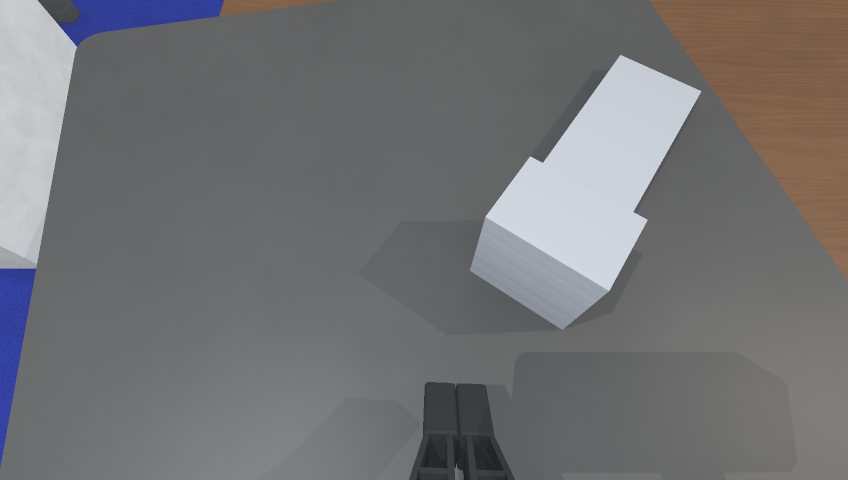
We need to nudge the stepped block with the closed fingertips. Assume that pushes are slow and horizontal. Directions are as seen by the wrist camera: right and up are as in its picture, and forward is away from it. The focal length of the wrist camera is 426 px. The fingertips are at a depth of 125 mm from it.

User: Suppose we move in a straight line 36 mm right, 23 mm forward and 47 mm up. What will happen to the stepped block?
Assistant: It slides along with almost no turn.

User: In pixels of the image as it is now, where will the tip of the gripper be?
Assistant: [553, 239]

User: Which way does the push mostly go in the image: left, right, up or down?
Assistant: up

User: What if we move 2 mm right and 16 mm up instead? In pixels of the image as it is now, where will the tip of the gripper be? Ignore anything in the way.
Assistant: [460, 344]
